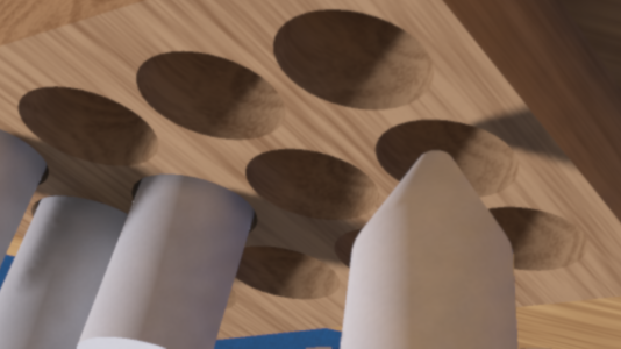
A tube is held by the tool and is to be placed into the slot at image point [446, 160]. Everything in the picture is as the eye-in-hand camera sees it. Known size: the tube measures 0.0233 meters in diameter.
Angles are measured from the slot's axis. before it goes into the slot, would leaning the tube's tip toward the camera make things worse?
no

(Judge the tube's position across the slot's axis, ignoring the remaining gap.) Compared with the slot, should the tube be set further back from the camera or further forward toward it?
Further back

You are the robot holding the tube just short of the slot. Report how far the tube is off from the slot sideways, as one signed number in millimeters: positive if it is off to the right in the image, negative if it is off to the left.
-1.7 mm

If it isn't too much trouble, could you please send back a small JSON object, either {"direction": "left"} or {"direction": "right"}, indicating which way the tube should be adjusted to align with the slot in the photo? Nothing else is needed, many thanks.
{"direction": "right"}

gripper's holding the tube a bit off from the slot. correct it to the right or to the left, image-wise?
to the right

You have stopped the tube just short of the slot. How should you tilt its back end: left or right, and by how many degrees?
Left, 6°

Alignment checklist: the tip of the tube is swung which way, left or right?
left

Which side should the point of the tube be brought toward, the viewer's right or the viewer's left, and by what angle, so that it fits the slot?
The viewer's right, 6°
